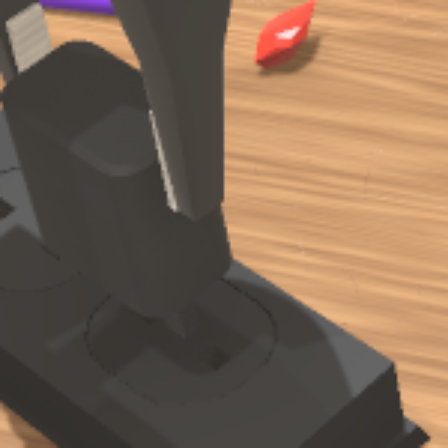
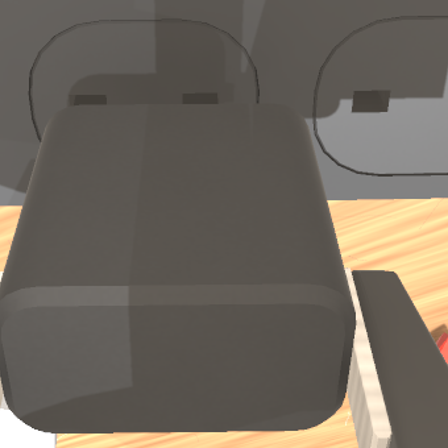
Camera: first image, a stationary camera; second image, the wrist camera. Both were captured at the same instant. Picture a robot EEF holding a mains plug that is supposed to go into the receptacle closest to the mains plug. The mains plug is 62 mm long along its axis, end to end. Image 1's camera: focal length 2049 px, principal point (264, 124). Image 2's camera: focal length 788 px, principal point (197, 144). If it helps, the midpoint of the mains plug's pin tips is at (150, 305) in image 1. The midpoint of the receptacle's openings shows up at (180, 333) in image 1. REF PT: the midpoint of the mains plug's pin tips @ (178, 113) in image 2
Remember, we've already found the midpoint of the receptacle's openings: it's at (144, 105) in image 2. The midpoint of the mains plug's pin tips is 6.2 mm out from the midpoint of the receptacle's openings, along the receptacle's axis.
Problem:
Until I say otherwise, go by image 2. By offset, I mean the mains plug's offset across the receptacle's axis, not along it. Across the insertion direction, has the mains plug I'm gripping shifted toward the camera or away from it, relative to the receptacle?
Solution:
It has shifted toward the camera.

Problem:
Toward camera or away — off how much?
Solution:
2.0 mm toward the camera.

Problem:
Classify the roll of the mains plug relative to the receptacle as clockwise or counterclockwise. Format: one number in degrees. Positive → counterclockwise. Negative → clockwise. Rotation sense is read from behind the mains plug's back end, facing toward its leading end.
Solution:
0

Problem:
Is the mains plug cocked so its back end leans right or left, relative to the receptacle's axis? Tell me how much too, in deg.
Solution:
Left, 1°

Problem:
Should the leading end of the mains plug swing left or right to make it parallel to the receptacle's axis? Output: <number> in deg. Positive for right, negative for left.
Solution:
-1
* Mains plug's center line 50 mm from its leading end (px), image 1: (109, 144)
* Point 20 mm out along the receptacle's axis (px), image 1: (164, 272)
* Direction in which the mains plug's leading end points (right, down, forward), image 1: [0.14, 0.73, 0.67]
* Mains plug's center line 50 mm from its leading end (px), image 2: (175, 300)
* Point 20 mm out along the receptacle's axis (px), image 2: (141, 161)
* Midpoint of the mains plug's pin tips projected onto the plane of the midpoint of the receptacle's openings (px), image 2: (178, 97)
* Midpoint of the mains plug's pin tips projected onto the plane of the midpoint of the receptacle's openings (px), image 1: (155, 324)
